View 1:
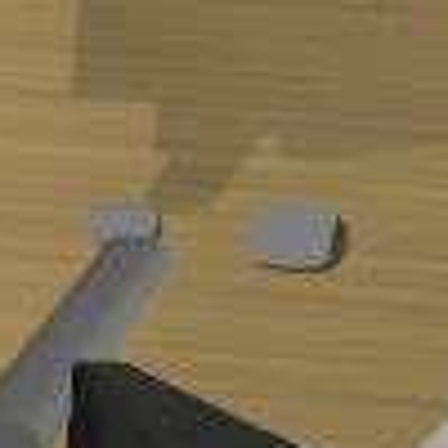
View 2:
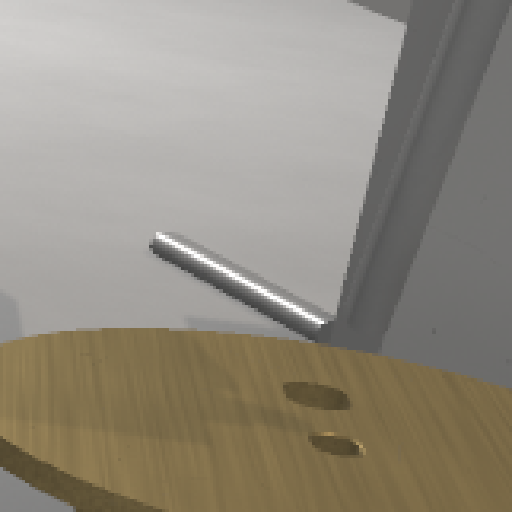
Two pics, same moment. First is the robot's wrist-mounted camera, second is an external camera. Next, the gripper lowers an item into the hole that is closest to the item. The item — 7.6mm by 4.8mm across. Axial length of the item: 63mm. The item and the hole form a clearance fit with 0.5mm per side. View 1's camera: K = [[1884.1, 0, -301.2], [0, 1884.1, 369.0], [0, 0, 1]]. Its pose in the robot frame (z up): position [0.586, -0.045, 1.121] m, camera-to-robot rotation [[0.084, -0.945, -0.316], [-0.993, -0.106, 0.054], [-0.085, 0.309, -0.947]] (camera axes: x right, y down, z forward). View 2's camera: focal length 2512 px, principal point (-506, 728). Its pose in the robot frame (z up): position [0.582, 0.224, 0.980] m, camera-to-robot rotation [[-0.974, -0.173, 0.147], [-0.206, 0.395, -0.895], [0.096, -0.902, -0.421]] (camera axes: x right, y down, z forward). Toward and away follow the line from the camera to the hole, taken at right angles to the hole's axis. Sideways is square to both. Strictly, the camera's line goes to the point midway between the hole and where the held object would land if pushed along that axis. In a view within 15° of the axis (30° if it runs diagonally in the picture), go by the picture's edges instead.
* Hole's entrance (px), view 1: (124, 226)
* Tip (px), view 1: (137, 256)
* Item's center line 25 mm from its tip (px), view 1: (91, 318)
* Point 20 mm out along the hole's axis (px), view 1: (147, 269)
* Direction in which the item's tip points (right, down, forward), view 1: [0.39, -0.31, 0.87]
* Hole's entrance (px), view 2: (336, 444)
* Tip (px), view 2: (366, 317)
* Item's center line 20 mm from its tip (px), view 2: (421, 168)
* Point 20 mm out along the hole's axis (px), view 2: (376, 282)
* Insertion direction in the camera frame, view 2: [-0.10, 0.90, 0.42]
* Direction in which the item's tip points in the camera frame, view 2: [-0.07, 0.73, 0.68]
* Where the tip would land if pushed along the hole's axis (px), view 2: (334, 445)
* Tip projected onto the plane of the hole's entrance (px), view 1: (119, 224)

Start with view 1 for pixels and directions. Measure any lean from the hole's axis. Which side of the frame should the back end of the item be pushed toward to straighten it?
Right
